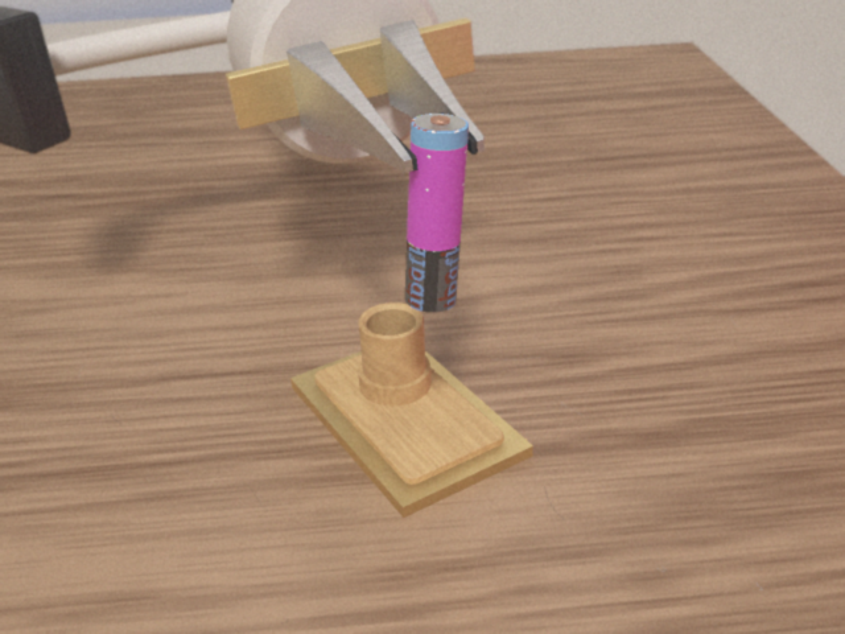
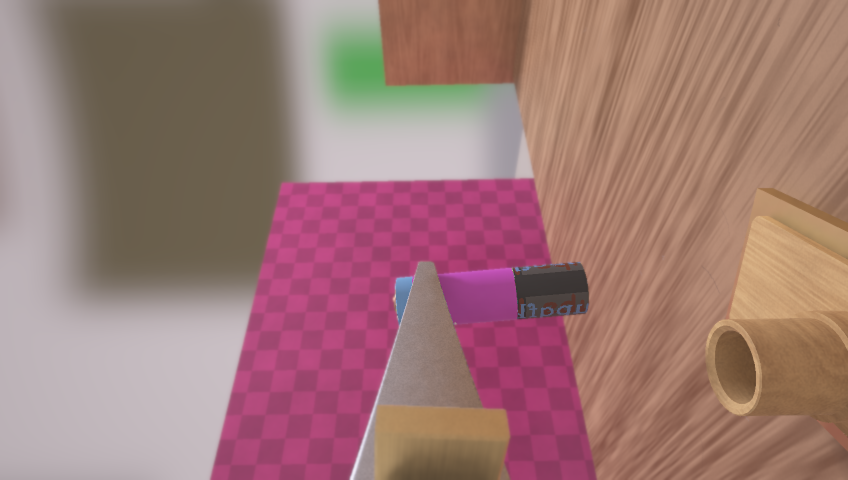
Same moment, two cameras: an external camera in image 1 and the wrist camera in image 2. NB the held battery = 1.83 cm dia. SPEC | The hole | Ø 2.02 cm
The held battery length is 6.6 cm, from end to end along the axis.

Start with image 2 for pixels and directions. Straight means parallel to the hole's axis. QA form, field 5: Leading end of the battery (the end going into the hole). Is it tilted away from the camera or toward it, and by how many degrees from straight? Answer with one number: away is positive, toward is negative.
-3°
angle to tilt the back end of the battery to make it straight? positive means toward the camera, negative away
+3°
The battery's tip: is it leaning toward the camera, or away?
toward
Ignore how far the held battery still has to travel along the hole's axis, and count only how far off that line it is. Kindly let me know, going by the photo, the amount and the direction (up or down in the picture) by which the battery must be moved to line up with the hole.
Down, 25.1 mm
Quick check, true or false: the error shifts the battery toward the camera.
False
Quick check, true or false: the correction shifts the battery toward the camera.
True
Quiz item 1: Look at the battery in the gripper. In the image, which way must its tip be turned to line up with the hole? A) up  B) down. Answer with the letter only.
B
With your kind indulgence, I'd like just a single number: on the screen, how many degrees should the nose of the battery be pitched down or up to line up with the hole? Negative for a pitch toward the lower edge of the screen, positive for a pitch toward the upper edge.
-4°
